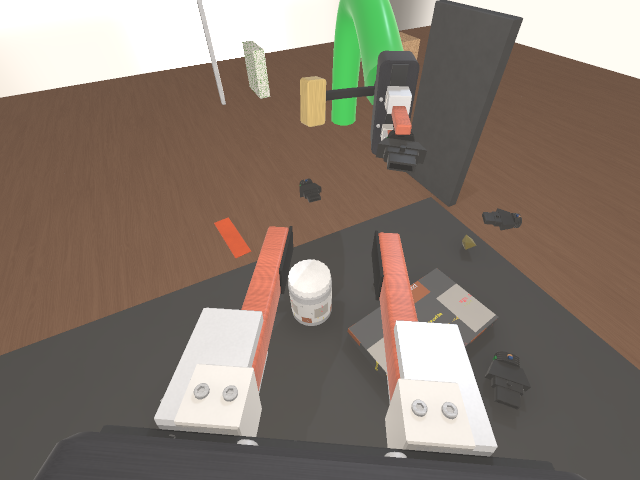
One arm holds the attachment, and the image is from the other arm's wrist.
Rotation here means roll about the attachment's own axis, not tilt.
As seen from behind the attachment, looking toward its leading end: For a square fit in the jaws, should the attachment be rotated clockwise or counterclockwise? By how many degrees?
clockwise, 4°

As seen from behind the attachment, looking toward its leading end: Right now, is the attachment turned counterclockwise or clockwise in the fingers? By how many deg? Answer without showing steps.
counterclockwise, 4°

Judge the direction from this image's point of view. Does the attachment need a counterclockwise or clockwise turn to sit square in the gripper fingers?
counterclockwise
